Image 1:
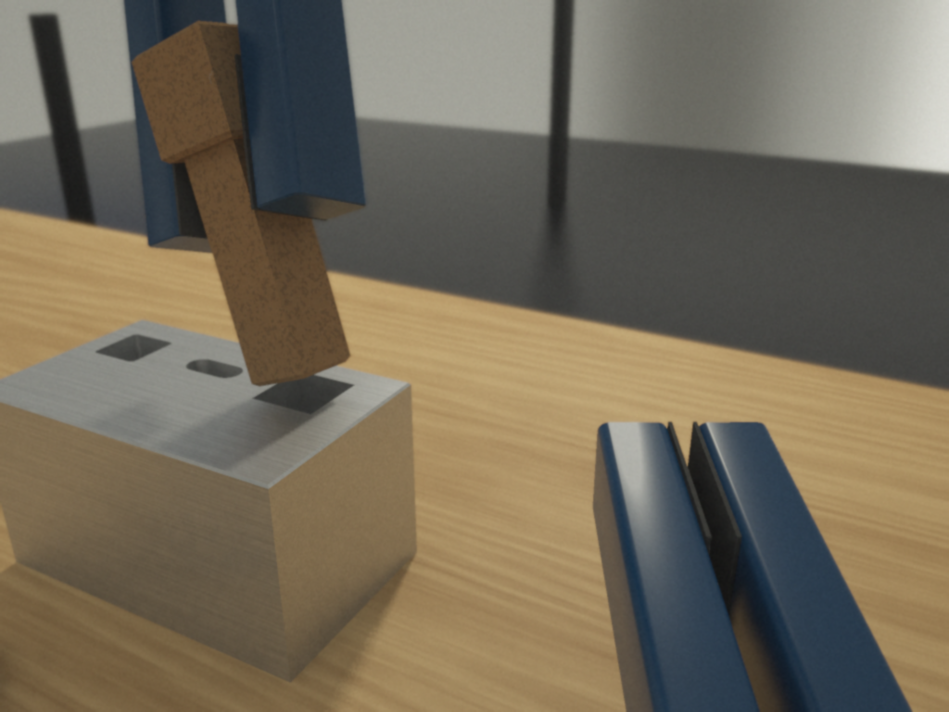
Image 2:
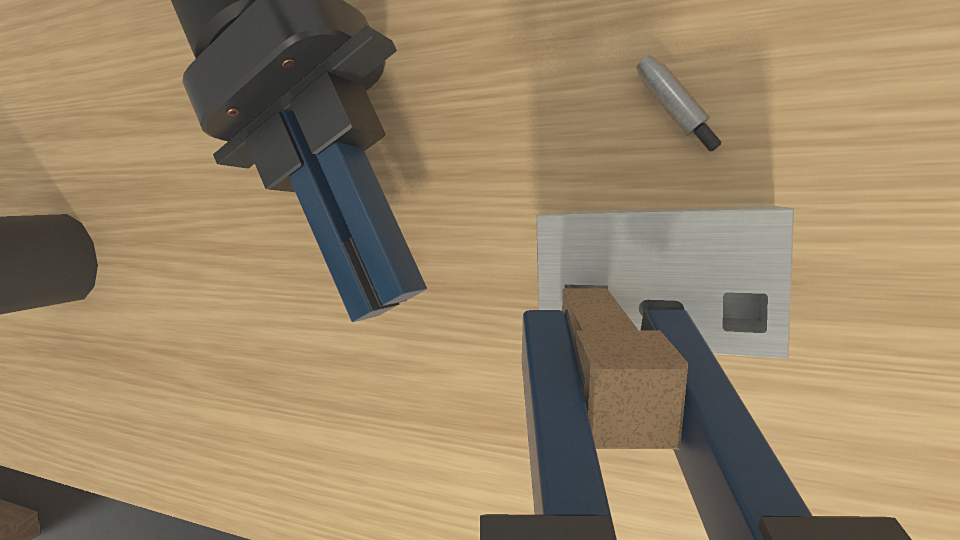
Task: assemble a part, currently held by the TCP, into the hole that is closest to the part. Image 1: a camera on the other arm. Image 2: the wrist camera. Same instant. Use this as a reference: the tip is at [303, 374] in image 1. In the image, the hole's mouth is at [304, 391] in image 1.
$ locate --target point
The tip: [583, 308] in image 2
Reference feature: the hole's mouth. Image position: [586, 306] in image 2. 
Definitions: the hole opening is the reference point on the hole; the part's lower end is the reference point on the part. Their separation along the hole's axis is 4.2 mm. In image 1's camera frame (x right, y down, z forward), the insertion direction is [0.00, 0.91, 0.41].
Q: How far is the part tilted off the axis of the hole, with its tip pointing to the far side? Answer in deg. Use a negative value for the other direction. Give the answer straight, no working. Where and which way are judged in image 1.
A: -19
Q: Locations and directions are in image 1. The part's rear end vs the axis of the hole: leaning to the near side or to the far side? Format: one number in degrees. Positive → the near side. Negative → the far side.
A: -19
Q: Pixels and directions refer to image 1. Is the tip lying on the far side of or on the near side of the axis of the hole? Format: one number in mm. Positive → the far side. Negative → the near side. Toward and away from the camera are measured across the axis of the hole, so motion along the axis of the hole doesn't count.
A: -0.1
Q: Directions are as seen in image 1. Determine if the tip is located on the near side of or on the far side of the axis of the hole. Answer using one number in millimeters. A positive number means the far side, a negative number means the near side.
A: -0.1
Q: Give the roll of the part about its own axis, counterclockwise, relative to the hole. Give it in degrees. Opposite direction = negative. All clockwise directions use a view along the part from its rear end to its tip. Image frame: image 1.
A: -3
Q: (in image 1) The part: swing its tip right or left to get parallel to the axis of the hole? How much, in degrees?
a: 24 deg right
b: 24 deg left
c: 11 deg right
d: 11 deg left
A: d
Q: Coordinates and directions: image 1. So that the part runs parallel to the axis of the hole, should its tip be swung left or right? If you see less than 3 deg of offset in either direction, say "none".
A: Left
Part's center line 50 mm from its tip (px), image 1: [235, 142]
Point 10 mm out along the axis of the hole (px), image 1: [300, 348]
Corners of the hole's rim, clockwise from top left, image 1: [251, 398], [298, 370], [355, 384], [310, 414]
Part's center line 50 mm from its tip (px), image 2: [615, 369]
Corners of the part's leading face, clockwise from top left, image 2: [565, 290], [603, 290], [601, 326], [564, 326]
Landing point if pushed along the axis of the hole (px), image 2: [585, 306]
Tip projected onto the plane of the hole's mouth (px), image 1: [304, 391]
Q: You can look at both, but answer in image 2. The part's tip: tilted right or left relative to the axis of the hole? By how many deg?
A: Left, 21 deg
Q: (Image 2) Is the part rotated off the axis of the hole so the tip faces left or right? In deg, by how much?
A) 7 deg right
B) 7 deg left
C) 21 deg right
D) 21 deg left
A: D
